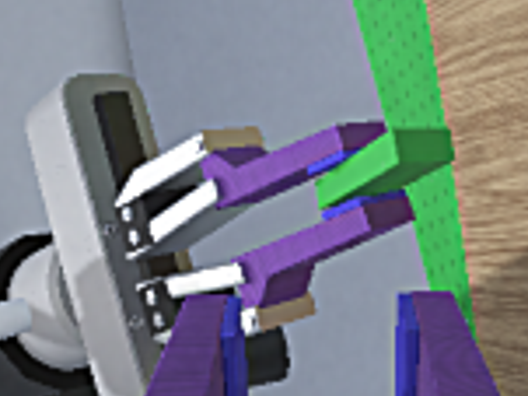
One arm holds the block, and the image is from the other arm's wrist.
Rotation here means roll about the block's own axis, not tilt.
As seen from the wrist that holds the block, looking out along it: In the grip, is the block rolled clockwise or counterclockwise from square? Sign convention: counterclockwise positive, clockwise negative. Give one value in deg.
10.2
